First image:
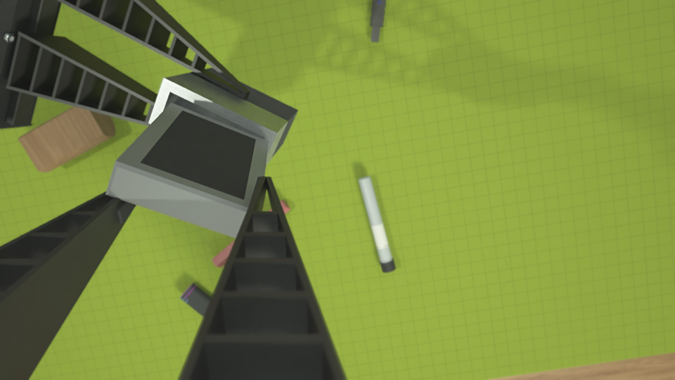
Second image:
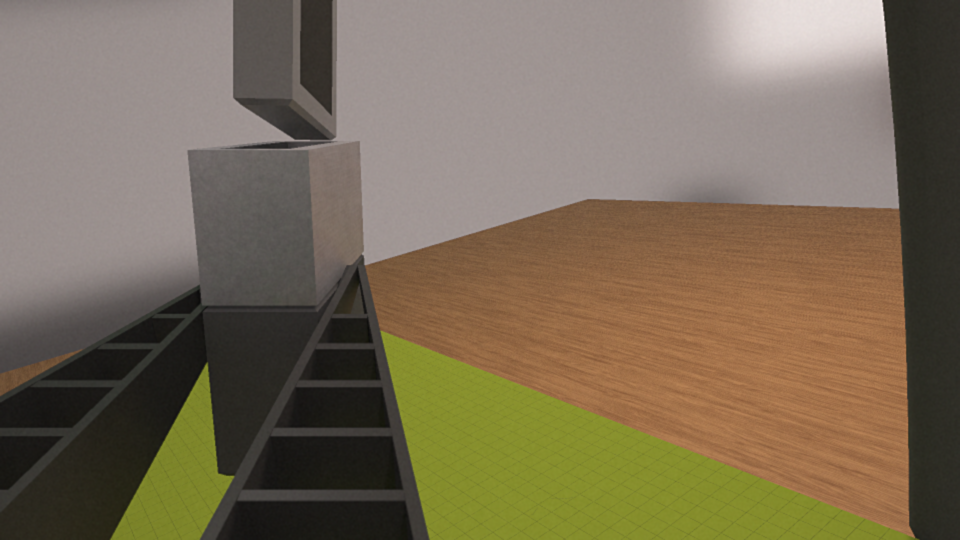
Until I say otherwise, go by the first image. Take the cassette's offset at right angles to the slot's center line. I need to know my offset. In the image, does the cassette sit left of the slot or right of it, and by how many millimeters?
Right of it, 3.2 mm
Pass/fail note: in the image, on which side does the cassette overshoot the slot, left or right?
Right
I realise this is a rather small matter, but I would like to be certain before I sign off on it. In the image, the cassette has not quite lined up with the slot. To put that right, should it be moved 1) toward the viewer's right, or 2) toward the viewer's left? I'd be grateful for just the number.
2
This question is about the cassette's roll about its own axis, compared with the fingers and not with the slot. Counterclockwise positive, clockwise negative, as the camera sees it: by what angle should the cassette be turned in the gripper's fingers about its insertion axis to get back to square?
24°
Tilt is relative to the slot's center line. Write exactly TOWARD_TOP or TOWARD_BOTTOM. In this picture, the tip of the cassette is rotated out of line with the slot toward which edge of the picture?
TOWARD_TOP
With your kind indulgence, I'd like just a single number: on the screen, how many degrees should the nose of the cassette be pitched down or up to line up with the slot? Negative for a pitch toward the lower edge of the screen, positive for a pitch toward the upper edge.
-5°
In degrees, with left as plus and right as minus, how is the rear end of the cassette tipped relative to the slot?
-10°
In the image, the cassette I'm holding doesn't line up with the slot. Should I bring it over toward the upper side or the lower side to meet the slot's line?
upper
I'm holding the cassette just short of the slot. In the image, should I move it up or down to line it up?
up
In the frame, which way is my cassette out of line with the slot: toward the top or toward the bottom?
bottom
